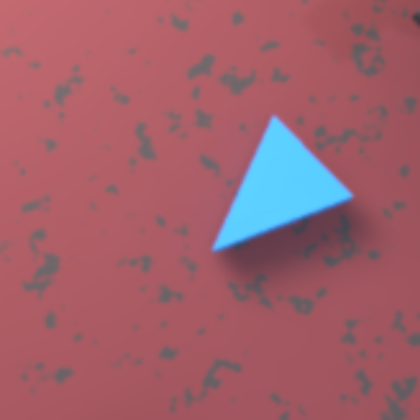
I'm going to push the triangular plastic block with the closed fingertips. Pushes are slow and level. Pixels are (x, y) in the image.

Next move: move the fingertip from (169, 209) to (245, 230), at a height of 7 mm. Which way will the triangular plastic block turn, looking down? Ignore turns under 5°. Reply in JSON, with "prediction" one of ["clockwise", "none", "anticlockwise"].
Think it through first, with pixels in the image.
In the image, it goes mostly right.
The center of mass is at (279, 189).
The push's line passes below the center of mass.
Pushing right, below the center of mass, turns it counterclockwise.
Answer: {"prediction": "anticlockwise"}
